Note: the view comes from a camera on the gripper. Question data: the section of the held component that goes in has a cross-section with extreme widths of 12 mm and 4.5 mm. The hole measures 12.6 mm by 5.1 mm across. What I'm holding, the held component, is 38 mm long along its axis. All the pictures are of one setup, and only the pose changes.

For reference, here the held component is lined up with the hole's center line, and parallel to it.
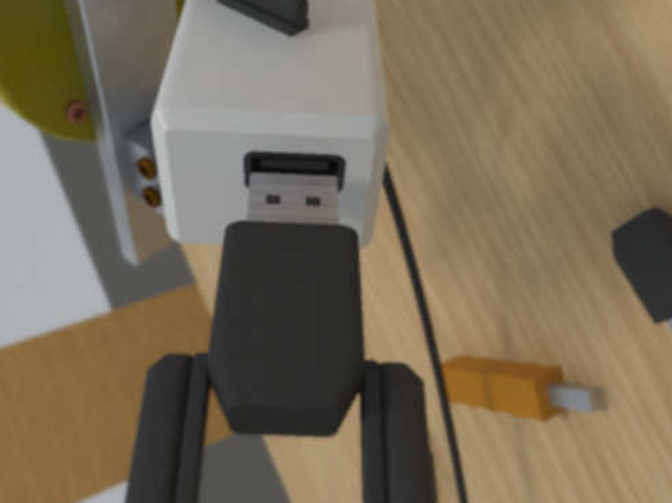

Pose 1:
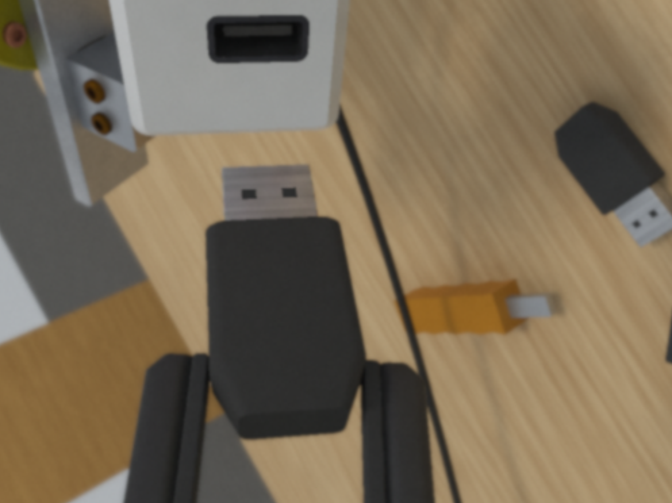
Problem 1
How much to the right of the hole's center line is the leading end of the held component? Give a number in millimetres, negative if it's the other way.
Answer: -2

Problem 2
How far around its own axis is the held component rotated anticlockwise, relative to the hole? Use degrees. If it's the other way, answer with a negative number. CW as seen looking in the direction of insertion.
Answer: 0

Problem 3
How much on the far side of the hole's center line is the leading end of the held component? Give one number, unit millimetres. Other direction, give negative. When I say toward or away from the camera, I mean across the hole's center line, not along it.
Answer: 11

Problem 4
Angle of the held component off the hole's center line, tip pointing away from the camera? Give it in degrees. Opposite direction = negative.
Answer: -3
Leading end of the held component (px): (265, 177)
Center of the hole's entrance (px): (258, 39)
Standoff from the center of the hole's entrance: 17 mm

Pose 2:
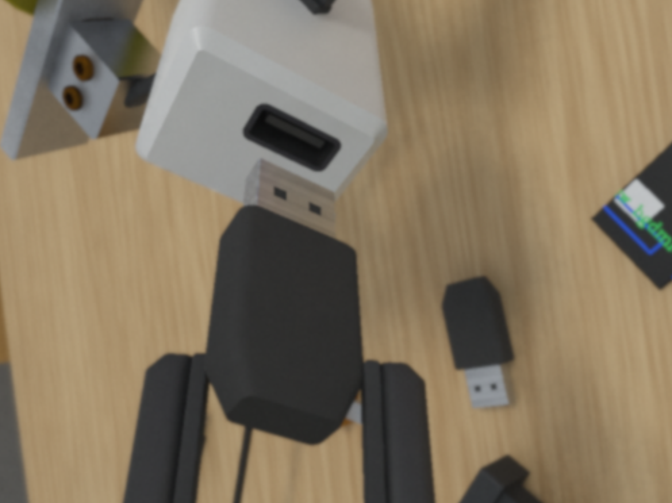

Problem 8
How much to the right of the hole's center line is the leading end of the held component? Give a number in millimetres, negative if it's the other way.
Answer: 0

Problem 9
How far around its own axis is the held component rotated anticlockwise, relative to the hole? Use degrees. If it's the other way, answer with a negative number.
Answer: 0

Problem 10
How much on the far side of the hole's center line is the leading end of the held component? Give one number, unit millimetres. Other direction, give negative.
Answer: 0

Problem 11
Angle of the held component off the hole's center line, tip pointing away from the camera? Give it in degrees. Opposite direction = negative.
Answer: 0
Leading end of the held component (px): (290, 185)
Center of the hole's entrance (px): (292, 139)
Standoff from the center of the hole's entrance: 11 mm

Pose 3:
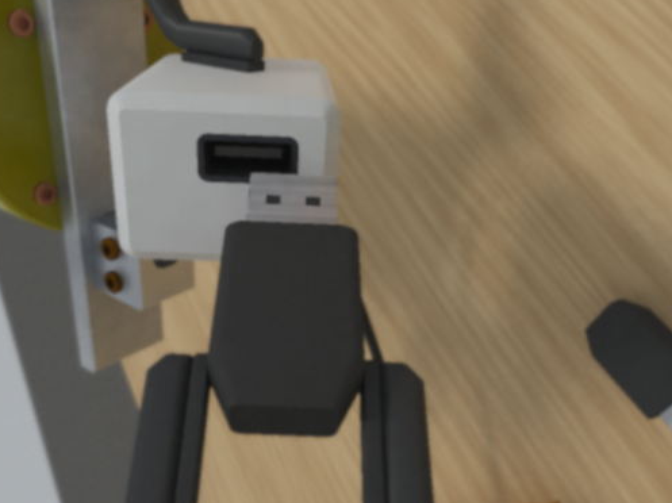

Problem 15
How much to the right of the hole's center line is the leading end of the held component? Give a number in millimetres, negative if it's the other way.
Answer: 7

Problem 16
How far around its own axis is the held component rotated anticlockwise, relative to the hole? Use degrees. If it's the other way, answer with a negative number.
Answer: 0

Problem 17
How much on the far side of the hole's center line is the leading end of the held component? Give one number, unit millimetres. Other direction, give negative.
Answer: 2

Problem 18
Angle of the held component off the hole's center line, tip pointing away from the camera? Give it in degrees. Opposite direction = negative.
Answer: -22
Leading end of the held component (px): (293, 186)
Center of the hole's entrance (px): (247, 159)
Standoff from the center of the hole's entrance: 4 mm

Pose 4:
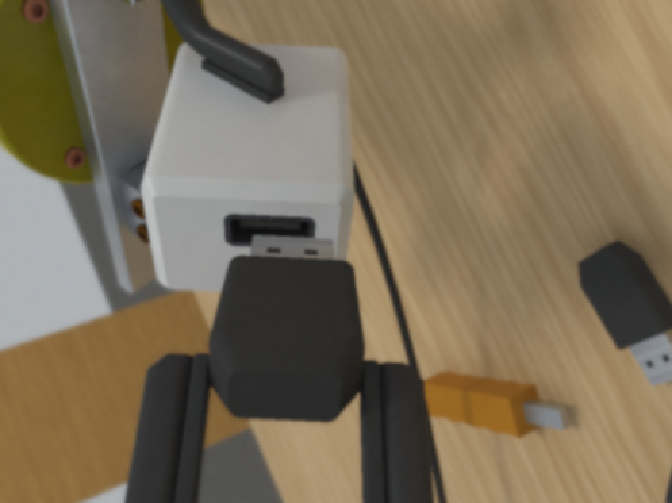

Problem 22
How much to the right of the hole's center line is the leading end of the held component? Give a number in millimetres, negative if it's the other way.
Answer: 4

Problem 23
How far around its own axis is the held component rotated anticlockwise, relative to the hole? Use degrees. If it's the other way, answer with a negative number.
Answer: 0

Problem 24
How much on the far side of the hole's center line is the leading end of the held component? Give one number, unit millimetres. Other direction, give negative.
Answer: -2

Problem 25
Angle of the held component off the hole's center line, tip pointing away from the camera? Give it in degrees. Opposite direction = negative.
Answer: 21
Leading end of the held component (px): (292, 250)
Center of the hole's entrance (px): (269, 231)
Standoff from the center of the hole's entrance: 6 mm

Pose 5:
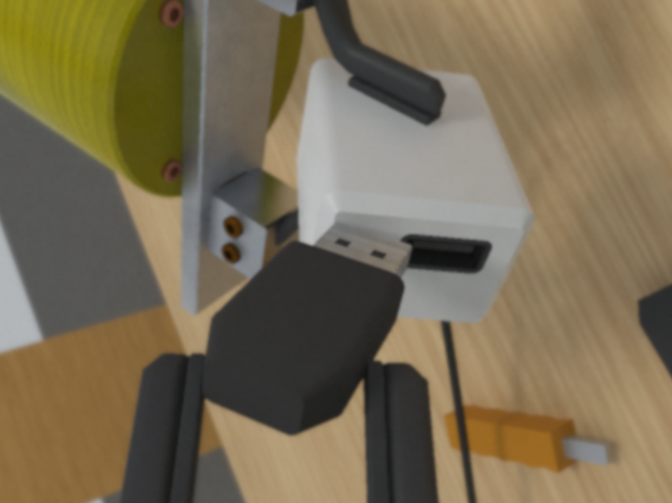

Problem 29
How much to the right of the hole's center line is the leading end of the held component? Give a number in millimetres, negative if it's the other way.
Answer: -10

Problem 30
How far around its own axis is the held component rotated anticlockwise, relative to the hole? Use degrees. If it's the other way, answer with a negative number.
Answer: 3

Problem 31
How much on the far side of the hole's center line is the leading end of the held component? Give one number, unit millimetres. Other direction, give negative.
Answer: -8

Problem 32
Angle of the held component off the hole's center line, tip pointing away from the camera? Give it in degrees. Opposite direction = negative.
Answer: 21
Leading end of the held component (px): (370, 245)
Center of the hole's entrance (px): (442, 254)
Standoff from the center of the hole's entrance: 3 mm

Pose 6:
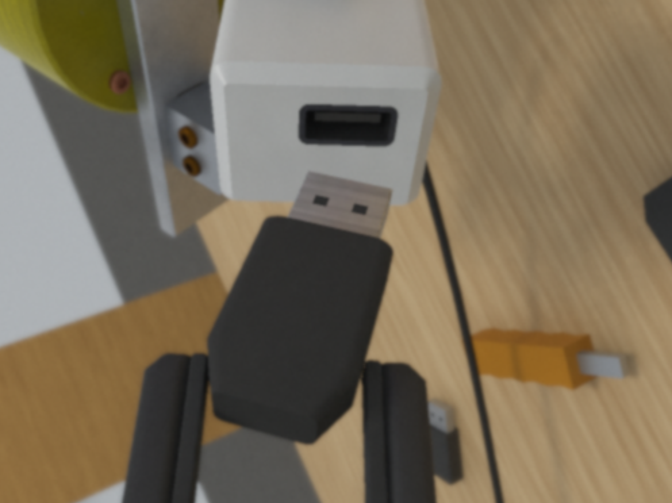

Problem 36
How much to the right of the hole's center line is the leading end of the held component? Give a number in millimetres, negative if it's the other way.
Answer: 0

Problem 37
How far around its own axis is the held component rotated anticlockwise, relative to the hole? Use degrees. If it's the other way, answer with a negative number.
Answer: -1

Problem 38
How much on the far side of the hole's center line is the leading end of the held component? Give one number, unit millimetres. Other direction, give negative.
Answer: 2

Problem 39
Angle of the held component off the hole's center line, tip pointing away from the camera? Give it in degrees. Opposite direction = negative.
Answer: 2
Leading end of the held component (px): (348, 191)
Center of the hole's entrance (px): (347, 125)
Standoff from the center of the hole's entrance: 12 mm

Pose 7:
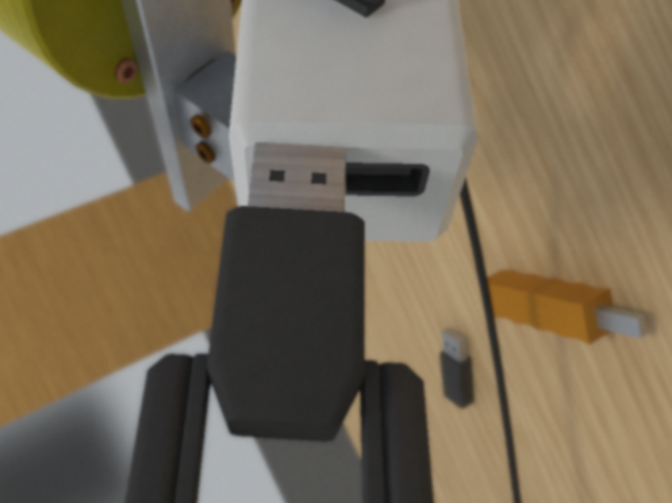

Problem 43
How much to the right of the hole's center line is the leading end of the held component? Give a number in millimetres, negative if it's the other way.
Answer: -10

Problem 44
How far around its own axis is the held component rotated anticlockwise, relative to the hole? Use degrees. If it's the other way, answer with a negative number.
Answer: -2

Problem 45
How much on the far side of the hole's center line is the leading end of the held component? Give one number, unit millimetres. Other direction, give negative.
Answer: -6

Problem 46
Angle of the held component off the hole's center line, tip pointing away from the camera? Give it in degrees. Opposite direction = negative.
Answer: 0
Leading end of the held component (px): (299, 154)
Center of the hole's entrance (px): (375, 179)
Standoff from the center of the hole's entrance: 0 mm
